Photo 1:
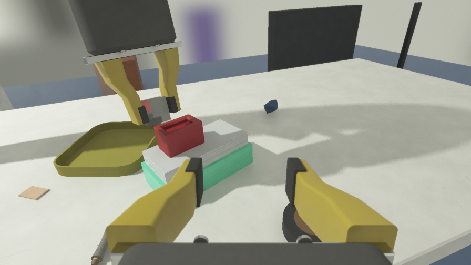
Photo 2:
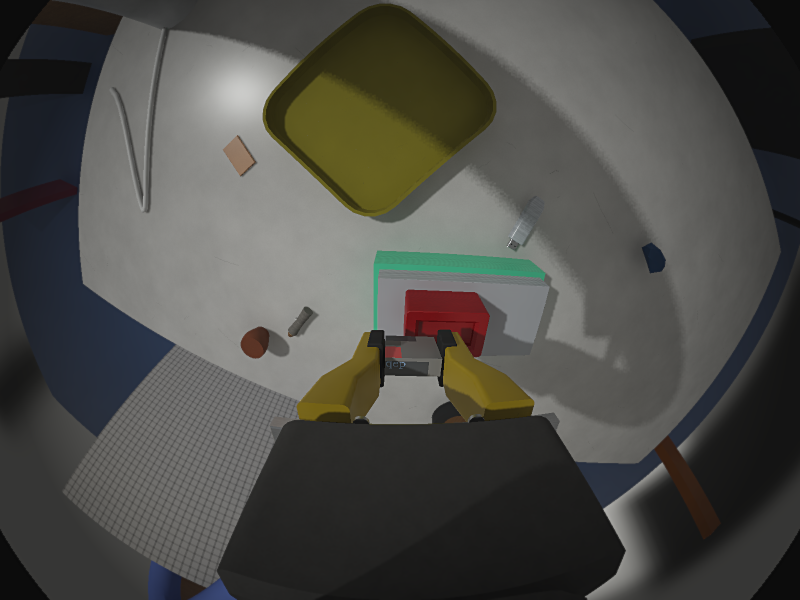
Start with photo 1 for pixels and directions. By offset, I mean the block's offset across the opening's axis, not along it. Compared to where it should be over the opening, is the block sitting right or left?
left

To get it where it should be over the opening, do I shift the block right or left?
right

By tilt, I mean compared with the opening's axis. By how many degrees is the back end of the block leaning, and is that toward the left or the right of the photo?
3°, toward the left.

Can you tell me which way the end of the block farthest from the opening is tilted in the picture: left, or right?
Left

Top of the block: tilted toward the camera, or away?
Away

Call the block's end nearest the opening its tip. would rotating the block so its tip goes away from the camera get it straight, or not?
yes

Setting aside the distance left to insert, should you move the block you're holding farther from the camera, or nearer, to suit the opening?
Farther

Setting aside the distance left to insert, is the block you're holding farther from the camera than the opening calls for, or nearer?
Nearer

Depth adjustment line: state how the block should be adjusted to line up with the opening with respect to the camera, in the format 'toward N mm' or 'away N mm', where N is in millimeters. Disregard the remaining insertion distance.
away 7.7 mm
